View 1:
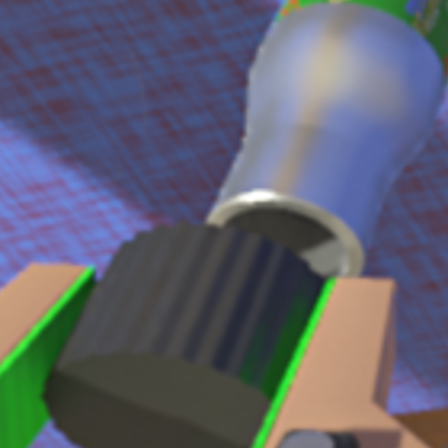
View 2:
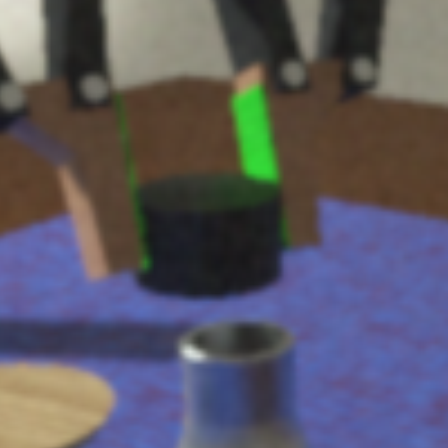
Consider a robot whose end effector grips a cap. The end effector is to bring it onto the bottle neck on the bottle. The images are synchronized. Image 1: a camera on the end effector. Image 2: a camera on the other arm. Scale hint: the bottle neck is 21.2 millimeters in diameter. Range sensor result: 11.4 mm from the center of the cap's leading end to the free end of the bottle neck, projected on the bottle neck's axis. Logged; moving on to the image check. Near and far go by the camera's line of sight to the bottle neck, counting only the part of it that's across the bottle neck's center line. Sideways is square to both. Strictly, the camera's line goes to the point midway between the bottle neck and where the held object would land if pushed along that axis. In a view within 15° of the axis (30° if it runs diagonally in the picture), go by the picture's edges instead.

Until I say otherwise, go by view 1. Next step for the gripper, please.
Move the cap 5 mm right and 4 mm to the far side. Then slide it straight on.
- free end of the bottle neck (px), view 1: (283, 251)
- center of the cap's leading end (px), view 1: (225, 295)
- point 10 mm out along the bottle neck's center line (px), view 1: (257, 315)
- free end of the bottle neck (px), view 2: (238, 338)
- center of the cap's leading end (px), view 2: (208, 274)
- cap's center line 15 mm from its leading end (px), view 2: (205, 196)
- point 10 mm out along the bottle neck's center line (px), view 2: (235, 287)
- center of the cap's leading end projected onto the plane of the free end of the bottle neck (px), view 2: (211, 332)
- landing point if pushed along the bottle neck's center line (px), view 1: (257, 221)
